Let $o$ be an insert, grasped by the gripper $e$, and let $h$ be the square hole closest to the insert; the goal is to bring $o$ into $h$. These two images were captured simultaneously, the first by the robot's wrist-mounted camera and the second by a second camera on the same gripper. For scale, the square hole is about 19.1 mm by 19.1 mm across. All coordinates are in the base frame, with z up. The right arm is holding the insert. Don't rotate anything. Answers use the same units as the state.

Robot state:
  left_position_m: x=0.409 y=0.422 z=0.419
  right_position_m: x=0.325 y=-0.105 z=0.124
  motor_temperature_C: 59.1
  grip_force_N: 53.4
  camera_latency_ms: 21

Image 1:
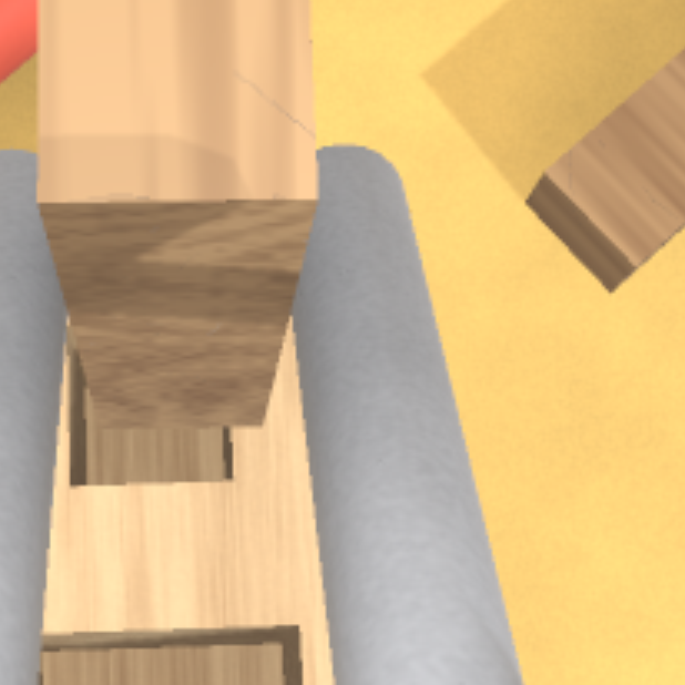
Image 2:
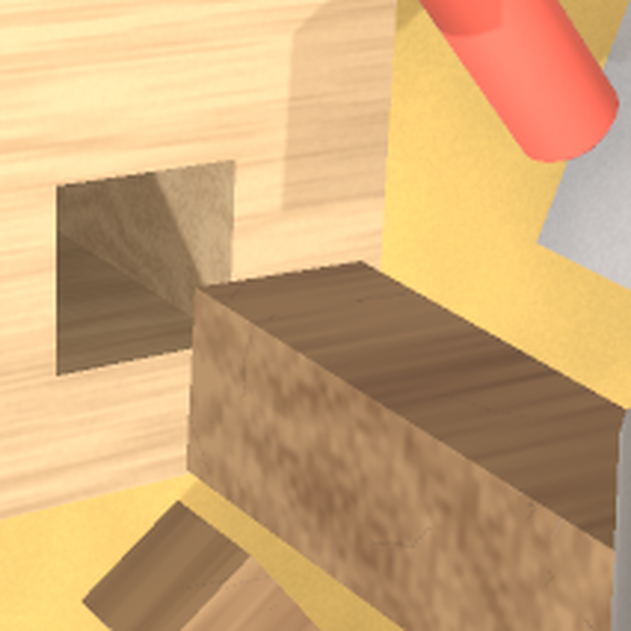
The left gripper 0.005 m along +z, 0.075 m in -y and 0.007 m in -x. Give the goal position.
x=0.402 y=0.347 z=0.424
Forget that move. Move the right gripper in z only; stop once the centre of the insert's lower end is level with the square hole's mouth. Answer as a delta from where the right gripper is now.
x=0.000 y=0.000 z=-0.018
